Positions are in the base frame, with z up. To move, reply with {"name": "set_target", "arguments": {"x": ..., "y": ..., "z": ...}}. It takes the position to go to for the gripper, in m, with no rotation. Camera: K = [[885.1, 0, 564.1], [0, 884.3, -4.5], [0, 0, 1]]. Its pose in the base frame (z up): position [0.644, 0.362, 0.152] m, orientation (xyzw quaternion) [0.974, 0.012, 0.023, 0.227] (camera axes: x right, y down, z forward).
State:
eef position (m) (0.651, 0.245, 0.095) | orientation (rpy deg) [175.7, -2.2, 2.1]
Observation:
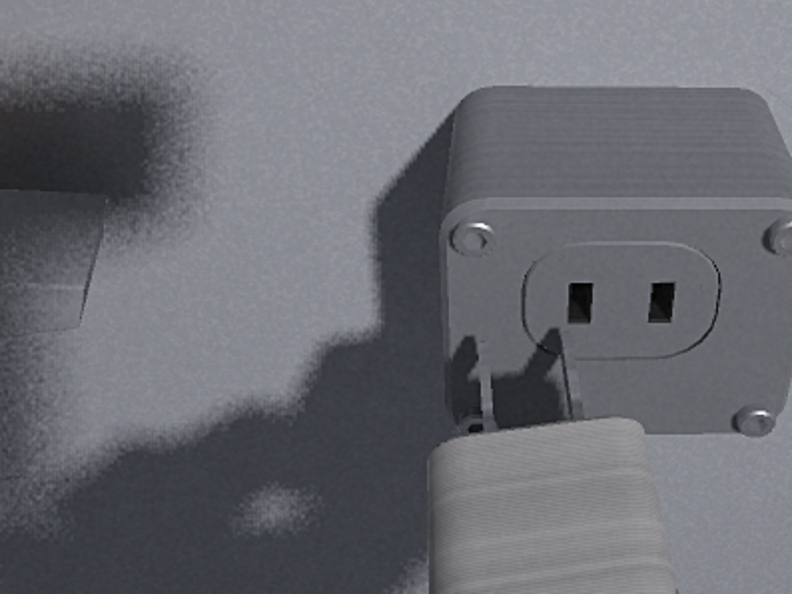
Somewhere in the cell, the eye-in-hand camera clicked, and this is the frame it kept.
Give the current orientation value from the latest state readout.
[175.7, -2.2, 2.1]

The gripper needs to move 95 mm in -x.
{"name": "set_target", "arguments": {"x": 0.556, "y": 0.245, "z": 0.095}}
